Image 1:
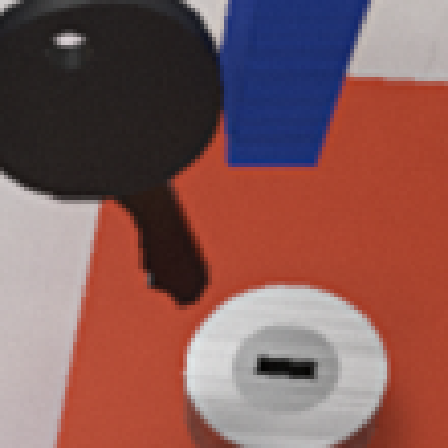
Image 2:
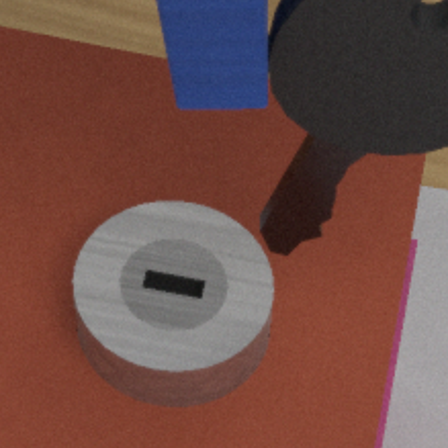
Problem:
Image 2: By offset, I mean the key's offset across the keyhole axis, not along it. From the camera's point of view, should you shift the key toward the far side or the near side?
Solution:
The far side
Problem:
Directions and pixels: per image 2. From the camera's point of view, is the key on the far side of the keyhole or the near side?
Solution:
The near side
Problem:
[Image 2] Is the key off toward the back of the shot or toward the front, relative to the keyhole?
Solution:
Toward the front
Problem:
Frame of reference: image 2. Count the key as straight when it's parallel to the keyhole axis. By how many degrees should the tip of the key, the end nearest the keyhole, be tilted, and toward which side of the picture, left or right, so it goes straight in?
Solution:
17.4° to the right
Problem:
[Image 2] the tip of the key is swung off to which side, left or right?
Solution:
left
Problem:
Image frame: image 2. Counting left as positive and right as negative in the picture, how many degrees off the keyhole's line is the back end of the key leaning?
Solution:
-17.4°
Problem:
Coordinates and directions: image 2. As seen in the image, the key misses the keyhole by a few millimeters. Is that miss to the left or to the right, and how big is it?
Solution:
To the right, 11.7 mm
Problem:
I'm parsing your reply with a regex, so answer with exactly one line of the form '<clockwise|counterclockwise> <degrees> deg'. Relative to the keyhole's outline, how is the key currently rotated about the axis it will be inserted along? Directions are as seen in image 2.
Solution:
counterclockwise 10.1 deg
